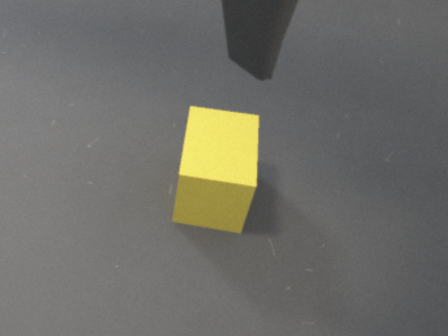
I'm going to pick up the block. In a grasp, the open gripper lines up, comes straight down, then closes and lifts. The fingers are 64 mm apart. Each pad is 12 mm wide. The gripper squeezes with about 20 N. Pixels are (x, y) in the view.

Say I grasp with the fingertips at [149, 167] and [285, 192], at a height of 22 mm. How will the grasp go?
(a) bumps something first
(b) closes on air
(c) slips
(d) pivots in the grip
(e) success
e
